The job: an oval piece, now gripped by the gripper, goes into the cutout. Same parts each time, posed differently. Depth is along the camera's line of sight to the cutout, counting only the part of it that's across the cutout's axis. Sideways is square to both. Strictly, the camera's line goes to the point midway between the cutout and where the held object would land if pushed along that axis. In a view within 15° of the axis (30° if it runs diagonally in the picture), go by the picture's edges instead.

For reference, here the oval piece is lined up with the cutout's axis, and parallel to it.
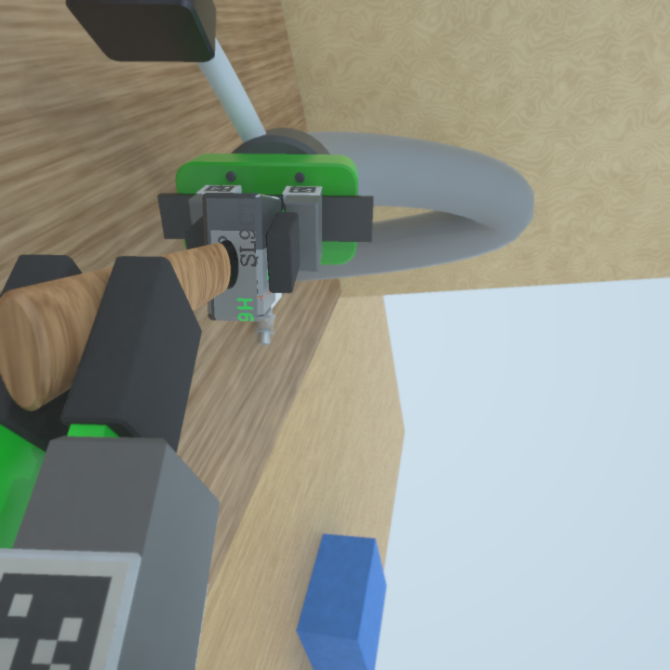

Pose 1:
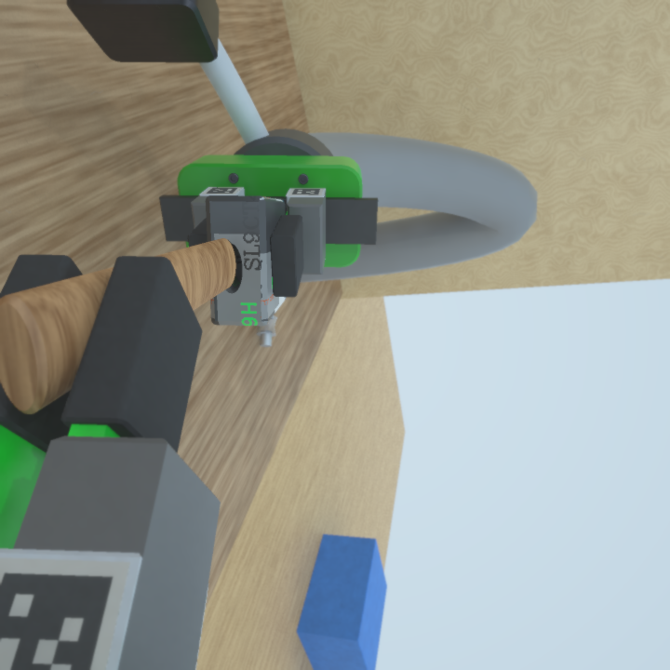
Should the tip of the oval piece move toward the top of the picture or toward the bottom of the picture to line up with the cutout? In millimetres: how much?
2.6 mm down

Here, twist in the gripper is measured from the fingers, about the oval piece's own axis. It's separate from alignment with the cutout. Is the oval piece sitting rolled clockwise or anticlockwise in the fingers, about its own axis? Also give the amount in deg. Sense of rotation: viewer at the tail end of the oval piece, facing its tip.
0°

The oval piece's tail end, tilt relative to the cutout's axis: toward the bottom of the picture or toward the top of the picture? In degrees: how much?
1° down

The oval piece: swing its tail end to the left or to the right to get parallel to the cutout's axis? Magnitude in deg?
1° right
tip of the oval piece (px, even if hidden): (225, 263)

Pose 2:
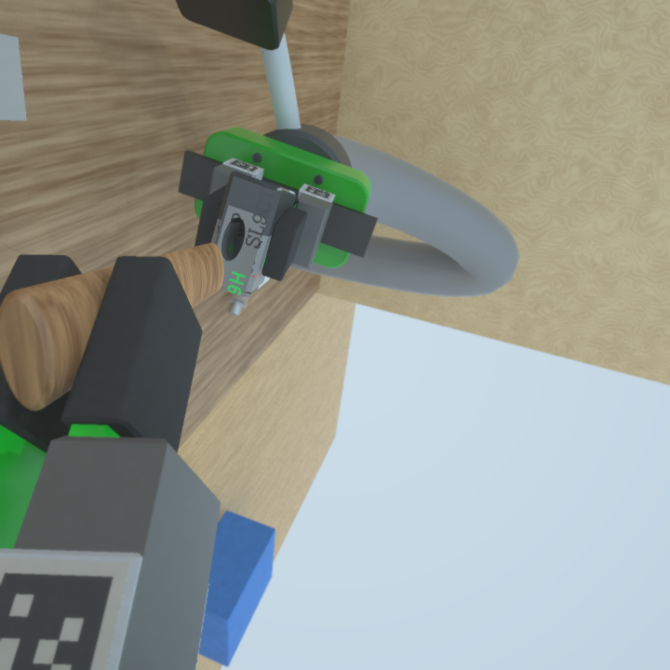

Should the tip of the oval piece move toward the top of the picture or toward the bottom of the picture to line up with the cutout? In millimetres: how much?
7.9 mm up

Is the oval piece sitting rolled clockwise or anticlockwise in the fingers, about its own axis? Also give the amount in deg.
0°

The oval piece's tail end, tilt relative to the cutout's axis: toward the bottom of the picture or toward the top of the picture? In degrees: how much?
0°

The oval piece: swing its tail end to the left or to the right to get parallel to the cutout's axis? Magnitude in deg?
2° left
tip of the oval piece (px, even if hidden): (213, 267)

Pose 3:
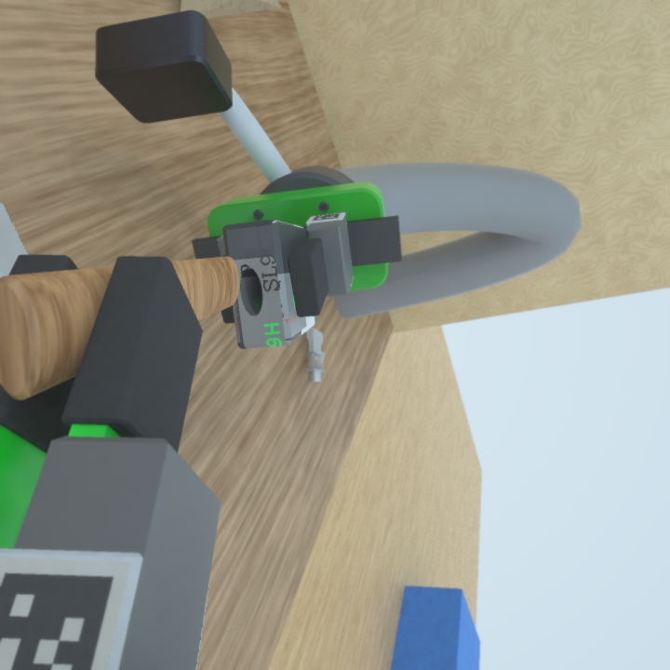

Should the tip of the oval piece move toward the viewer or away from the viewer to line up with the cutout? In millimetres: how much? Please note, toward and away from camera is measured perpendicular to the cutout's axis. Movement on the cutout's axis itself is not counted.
3.0 mm toward

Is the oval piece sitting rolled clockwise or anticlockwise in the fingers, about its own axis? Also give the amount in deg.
0°

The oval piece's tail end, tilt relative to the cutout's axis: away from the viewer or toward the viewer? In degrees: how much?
4° toward

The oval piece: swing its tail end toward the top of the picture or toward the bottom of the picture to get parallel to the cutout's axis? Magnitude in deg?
2° up
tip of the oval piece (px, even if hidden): (229, 281)

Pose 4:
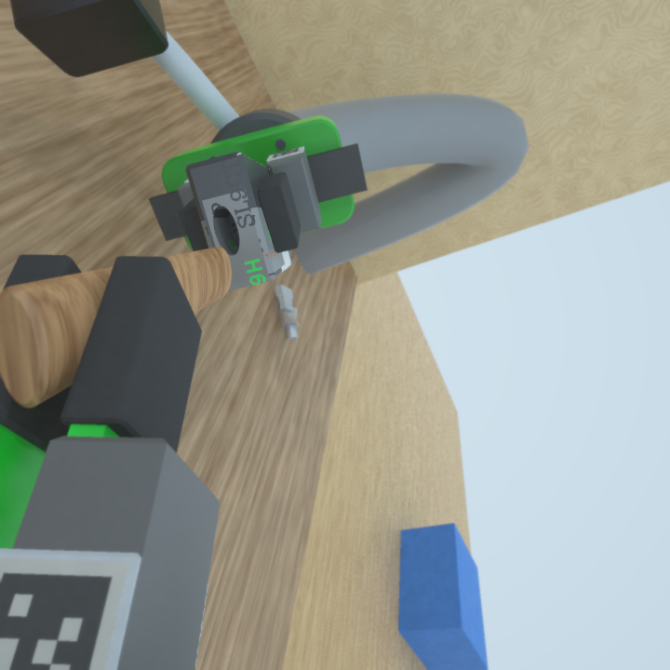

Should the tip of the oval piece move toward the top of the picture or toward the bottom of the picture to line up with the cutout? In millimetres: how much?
13.2 mm up

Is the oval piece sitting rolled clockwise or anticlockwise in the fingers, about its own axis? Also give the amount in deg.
0°

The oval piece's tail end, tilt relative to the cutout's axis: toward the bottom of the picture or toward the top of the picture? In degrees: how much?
1° up

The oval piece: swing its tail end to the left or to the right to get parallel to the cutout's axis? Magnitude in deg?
0°
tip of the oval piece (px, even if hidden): (221, 271)

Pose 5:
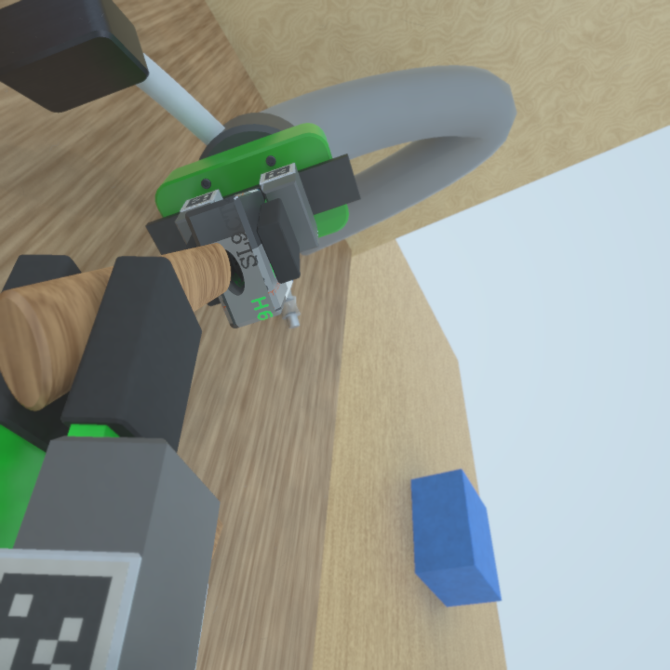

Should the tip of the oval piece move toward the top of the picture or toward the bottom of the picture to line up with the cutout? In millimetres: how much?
4.2 mm down

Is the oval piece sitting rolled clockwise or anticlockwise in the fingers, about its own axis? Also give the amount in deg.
5° anticlockwise

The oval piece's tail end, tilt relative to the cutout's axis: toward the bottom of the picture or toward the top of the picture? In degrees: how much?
5° up

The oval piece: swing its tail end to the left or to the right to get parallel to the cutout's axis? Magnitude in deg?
2° right
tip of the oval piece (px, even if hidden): (219, 267)

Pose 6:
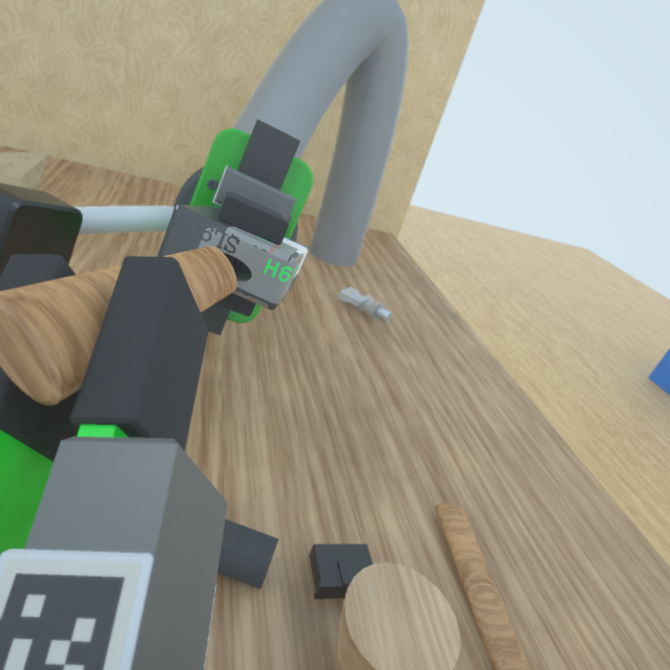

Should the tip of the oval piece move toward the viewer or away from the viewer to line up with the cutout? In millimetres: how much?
0.3 mm toward

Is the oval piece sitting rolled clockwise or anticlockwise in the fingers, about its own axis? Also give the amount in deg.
28° anticlockwise

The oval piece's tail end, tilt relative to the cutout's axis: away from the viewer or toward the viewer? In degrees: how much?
0°

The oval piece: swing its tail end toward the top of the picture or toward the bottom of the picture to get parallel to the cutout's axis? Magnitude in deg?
0°
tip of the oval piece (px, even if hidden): (222, 268)

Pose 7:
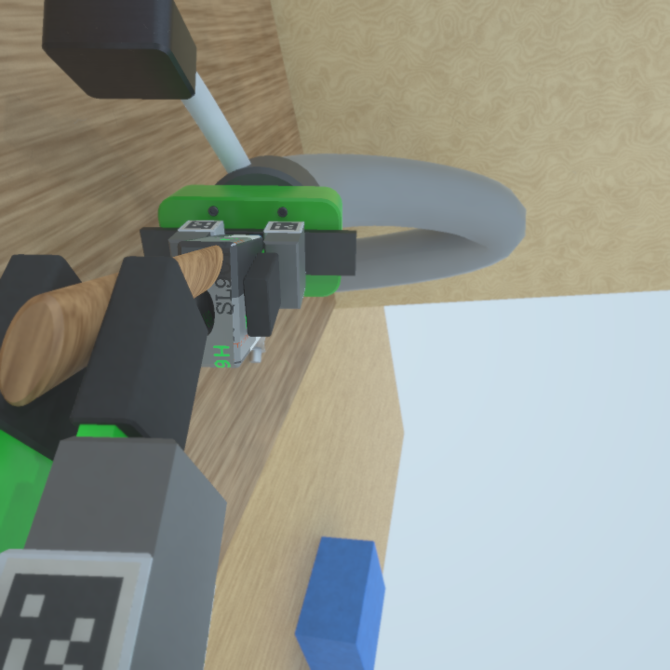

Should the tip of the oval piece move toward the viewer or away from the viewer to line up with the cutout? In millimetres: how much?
11.8 mm away

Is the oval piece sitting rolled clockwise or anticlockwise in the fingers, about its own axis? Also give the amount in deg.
25° clockwise

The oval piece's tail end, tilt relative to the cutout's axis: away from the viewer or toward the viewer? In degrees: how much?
2° toward
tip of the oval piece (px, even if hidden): (209, 268)
